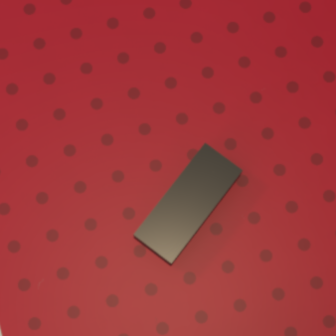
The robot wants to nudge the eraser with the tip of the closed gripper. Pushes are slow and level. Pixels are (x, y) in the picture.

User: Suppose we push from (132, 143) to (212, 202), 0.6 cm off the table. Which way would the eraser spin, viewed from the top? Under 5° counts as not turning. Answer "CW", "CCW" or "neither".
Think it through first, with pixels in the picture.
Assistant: In the picture, it goes mostly right.
The center of mass is at (187, 204).
The push's line passes above the center of mass.
Pushing right, above the center of mass, turns it clockwise.
Answer: CW
